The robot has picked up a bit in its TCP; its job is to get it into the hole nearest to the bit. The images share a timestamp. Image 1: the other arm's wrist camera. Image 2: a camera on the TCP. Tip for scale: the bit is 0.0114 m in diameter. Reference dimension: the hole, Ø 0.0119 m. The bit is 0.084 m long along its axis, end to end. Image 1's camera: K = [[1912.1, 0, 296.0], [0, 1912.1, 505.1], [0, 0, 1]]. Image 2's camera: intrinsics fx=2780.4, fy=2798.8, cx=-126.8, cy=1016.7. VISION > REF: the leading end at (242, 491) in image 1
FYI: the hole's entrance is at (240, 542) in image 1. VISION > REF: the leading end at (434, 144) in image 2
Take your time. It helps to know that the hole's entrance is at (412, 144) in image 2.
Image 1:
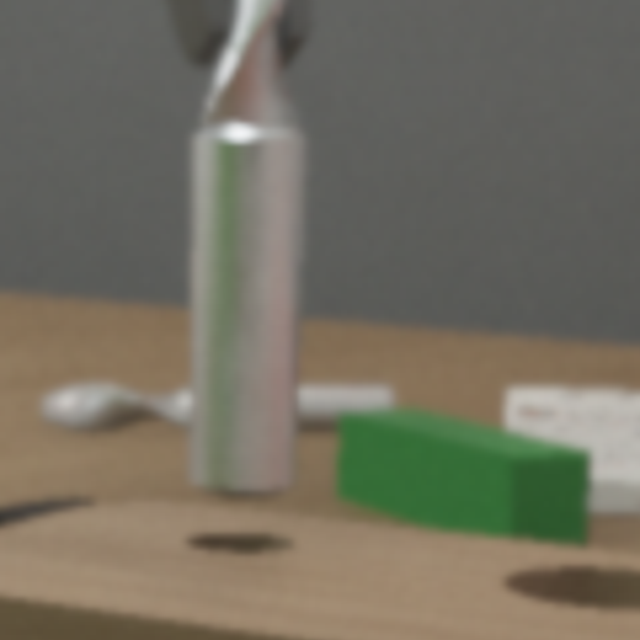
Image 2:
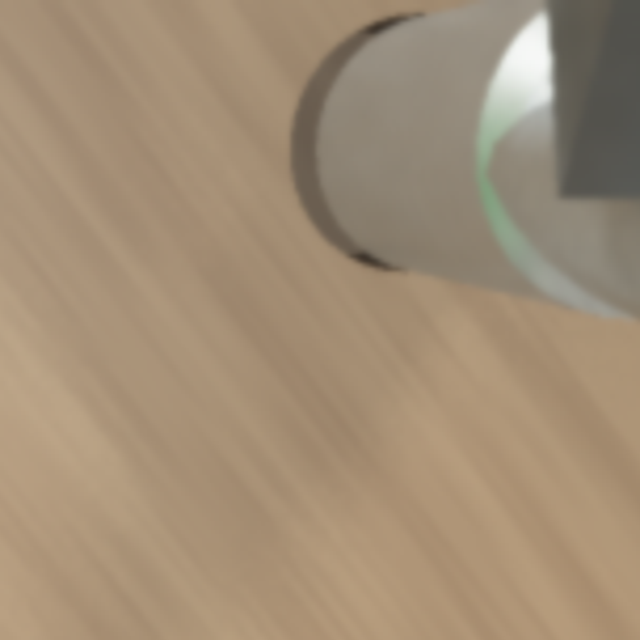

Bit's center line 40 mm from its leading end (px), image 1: (251, 106)
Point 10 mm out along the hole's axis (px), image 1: (242, 449)
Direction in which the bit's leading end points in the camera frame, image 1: [-0.03, 0.98, 0.17]
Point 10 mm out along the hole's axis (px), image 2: (453, 144)
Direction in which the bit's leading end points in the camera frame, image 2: [0.00, -0.30, 0.95]
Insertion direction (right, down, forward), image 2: [0.00, -0.30, 0.95]
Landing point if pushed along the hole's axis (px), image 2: (413, 144)
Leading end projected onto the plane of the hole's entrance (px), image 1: (240, 542)
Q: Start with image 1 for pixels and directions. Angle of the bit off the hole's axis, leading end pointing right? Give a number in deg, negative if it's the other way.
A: 0
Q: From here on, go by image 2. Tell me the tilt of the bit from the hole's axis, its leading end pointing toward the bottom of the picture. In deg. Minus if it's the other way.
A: 0
